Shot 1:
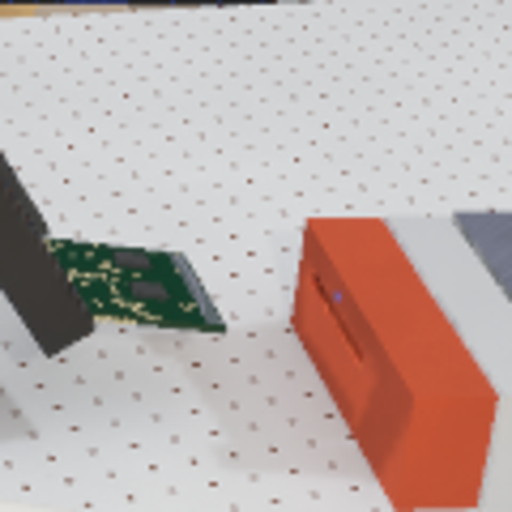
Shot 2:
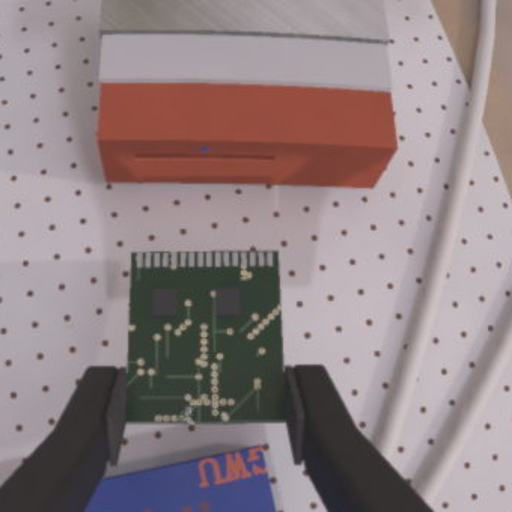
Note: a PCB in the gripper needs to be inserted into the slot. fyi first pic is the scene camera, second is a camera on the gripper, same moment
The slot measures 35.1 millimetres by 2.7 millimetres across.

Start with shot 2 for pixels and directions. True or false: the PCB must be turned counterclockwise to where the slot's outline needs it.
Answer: False
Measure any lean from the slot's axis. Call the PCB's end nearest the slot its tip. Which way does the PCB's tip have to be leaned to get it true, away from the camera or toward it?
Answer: Toward
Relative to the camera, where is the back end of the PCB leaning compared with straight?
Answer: Toward the camera
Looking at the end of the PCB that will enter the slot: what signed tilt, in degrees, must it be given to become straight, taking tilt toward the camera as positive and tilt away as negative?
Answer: 7°
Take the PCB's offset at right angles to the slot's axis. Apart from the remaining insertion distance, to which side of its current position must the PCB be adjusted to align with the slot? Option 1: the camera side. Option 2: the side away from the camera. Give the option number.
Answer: 2
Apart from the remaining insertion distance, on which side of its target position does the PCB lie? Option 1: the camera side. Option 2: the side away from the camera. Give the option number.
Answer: 1
